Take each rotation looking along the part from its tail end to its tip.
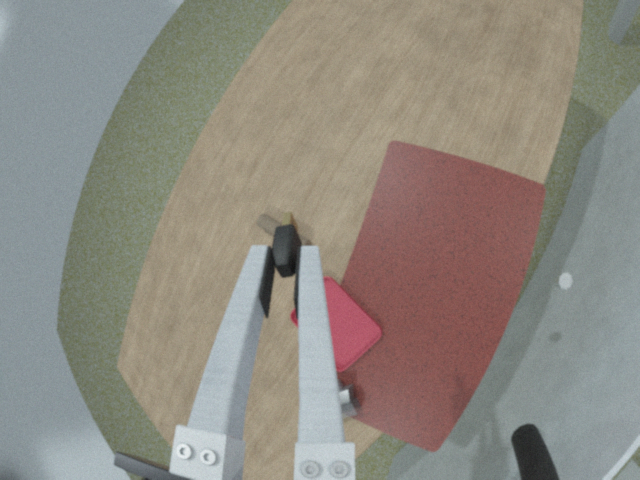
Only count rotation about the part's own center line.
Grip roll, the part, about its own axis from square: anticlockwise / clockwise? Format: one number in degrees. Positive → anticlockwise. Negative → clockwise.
15
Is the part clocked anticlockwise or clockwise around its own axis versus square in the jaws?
anticlockwise
